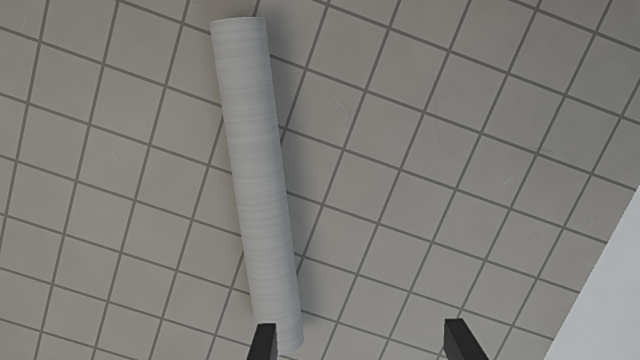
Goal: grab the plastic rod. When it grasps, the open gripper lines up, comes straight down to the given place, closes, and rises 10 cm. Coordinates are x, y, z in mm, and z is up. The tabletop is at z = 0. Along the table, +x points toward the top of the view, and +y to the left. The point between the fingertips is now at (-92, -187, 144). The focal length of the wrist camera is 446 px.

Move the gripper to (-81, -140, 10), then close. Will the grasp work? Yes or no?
Yes

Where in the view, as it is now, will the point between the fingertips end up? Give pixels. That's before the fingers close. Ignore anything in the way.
(263, 189)

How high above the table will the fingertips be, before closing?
10 mm
